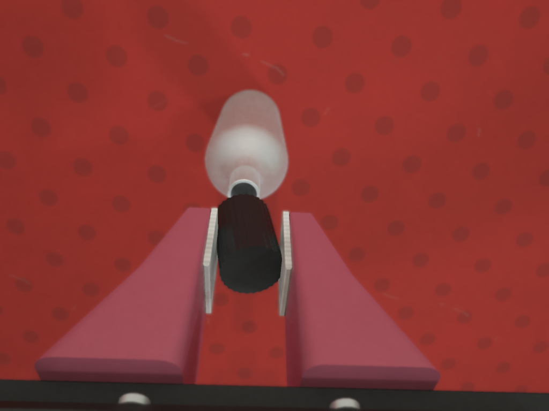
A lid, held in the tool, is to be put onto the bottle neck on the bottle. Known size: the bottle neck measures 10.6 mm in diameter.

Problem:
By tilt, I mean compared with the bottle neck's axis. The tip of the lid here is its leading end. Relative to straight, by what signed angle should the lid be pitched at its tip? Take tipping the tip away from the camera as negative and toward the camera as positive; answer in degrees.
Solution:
-11°

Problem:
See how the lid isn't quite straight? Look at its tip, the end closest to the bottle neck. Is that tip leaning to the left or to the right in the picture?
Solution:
Left

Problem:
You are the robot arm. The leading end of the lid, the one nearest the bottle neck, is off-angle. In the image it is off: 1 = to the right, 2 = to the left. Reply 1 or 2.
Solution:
2

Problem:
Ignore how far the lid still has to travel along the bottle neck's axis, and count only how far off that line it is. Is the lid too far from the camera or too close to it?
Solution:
Too far from the camera, by 1 mm.
